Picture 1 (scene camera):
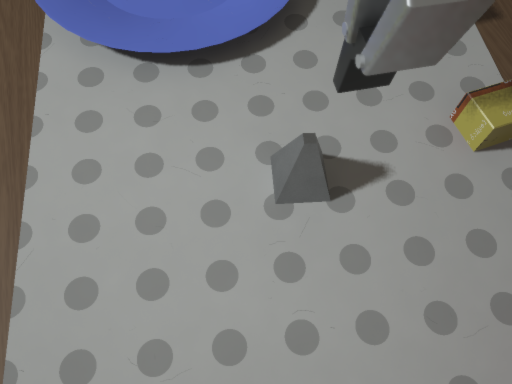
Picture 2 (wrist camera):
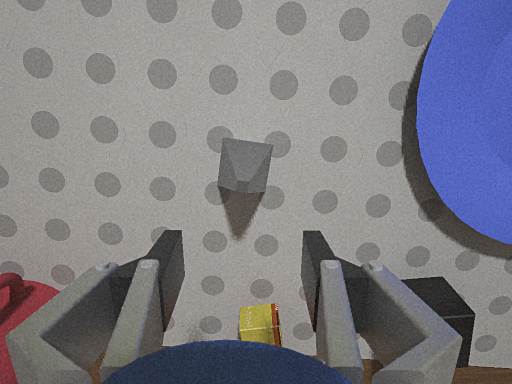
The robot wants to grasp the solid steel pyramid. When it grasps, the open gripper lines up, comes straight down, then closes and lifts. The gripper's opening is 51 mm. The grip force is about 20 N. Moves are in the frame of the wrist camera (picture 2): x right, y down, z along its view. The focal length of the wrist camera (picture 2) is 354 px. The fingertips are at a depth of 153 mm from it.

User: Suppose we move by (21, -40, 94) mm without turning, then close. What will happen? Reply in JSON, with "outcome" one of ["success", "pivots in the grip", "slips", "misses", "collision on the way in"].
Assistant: {"outcome": "collision on the way in"}

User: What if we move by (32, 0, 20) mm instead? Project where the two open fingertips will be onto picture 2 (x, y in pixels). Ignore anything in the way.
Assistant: (257, 246) and (362, 246)

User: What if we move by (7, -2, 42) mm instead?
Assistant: (212, 237) and (305, 237)

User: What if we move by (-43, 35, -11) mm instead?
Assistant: (70, 346) and (198, 346)

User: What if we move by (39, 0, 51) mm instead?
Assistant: (269, 238) and (357, 238)
